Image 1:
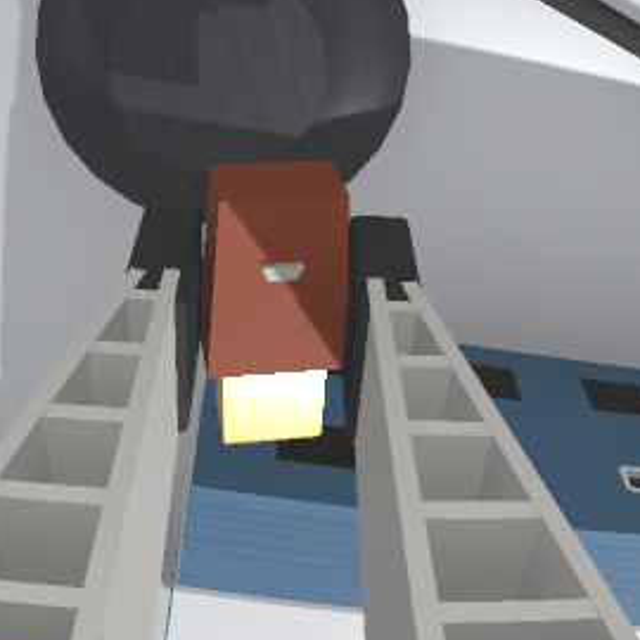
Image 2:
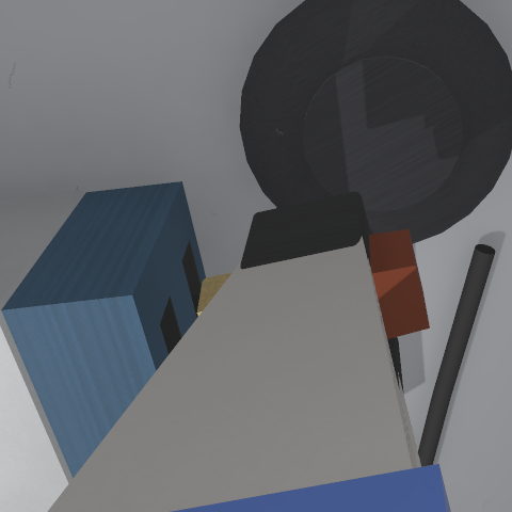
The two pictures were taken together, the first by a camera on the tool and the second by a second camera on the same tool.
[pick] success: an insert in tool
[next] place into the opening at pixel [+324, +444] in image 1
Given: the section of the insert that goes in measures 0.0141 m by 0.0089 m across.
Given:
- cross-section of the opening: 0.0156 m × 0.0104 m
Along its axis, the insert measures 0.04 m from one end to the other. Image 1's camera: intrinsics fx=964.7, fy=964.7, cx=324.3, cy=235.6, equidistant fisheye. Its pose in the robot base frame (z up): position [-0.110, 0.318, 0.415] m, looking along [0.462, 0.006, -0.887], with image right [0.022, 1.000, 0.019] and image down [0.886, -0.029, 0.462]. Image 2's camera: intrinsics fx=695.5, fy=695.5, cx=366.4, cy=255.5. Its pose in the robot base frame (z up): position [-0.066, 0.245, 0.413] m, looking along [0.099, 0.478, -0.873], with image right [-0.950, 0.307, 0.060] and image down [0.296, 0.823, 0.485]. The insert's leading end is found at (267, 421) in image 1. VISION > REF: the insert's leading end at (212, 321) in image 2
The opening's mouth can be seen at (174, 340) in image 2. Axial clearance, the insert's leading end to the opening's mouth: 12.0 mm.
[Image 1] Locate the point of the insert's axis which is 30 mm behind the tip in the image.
(275, 247)

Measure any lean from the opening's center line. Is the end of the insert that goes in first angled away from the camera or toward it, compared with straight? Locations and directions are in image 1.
away

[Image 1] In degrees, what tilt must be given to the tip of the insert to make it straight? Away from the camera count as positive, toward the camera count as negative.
-3°

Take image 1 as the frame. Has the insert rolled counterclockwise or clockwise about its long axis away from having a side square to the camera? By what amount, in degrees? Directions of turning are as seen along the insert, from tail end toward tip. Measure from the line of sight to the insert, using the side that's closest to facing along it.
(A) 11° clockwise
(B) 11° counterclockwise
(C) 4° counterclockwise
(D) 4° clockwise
B

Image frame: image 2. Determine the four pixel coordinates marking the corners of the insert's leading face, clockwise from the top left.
(202, 281), (227, 328), (223, 360), (196, 313)

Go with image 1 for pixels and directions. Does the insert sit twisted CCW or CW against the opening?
It sits twisted 11° CCW.

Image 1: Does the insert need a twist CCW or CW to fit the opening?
It needs an 11° twist CW.

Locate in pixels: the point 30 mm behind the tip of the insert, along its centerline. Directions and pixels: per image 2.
(367, 289)

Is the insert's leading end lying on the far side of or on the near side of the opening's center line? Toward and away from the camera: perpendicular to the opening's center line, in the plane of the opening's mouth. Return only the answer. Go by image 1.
Near side

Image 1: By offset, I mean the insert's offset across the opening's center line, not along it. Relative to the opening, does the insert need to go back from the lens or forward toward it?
Back from the lens, 12.6 mm.

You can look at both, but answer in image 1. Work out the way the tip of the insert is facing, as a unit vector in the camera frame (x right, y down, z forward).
[-0.07, 0.87, 0.50]

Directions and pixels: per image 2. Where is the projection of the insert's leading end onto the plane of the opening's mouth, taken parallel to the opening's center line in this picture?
(149, 328)

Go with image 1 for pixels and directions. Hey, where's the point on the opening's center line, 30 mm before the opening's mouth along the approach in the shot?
(362, 291)

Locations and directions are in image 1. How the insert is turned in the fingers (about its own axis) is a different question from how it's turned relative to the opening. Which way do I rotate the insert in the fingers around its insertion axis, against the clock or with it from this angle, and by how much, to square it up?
With the clock, 11°

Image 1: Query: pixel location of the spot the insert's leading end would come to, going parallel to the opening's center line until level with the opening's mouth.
(255, 480)

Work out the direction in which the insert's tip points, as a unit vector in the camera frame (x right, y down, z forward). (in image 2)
[-0.97, 0.20, 0.09]

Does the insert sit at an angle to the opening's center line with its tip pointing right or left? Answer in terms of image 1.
Right

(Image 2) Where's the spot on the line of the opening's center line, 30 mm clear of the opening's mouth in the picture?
(315, 324)
